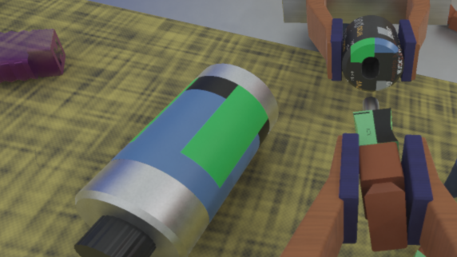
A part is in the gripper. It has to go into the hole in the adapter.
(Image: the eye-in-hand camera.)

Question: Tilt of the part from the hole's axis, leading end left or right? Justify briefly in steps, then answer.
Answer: Leading end at (370, 106)
50 mm back along its center line: (382, 191)
If it were straight, that would be at (378, 193)
The difference has a component of 4.8 px right
At about 2.92 px/mm, that's 4.8 / 2.92 = 1.6 mm
Its back end leans asin(1.6 / 50) = 2° that way, so its leading end points left
=> Left

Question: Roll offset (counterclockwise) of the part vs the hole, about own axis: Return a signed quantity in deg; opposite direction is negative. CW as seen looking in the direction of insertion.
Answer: +7

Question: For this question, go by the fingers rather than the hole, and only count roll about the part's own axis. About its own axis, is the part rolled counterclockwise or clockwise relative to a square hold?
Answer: Counterclockwise

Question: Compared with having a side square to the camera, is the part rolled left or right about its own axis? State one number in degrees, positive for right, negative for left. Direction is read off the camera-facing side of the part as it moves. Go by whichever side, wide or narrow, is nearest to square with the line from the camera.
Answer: +2

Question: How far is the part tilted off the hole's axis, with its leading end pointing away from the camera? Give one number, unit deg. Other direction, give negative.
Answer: +1

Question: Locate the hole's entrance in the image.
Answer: (370, 68)

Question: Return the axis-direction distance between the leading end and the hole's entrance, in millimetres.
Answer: 31.4

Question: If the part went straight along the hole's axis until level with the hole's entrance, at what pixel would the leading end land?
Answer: (367, 70)

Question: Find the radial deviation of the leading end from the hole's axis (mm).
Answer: 2.0
